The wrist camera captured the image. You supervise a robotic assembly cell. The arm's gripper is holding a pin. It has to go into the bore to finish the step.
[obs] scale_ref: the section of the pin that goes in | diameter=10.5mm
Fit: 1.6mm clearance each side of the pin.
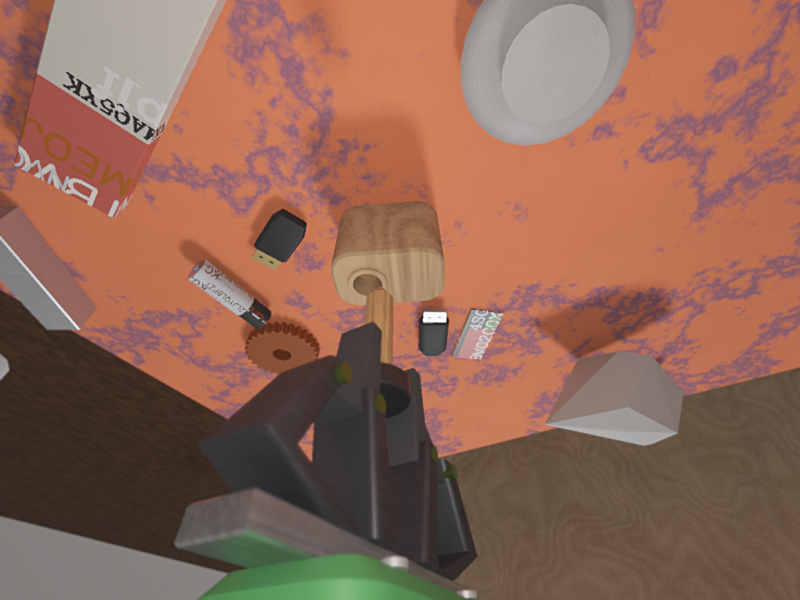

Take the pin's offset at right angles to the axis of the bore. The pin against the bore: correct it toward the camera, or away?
away
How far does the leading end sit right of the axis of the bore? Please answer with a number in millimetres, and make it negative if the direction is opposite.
6
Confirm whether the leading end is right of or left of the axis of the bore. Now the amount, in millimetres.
Right, 6 mm
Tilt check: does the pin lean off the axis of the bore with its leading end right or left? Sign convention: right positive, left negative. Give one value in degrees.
0
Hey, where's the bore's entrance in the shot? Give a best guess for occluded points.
[367, 285]
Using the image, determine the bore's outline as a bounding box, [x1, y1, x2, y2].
[352, 273, 382, 295]
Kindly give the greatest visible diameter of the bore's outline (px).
30 px
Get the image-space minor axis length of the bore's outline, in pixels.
22 px
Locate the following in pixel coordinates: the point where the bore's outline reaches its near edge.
[368, 273]
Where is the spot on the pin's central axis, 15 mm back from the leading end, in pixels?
[379, 316]
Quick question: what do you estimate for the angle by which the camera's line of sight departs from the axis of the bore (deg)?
42°
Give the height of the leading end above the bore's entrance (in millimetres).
18 mm
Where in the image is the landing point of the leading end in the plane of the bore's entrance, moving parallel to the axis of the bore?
[381, 260]
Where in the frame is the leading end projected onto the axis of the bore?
[365, 313]
